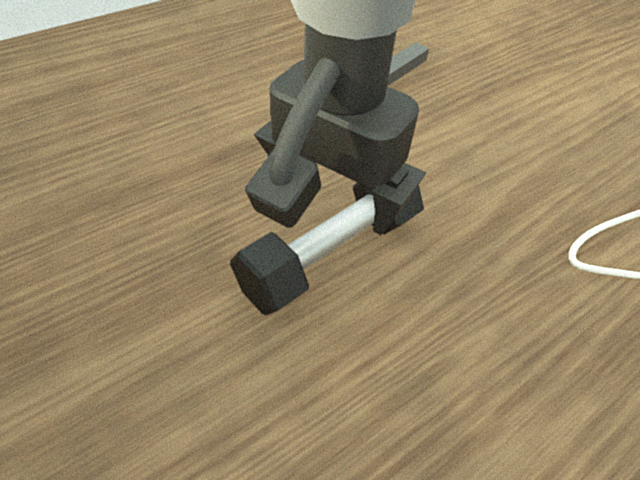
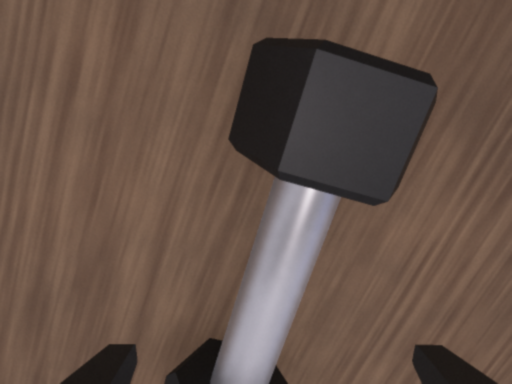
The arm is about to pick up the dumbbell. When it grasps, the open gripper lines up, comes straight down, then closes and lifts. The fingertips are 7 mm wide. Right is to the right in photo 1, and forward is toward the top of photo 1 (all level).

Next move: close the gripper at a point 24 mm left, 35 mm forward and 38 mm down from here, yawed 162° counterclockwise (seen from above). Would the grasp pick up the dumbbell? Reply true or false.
false
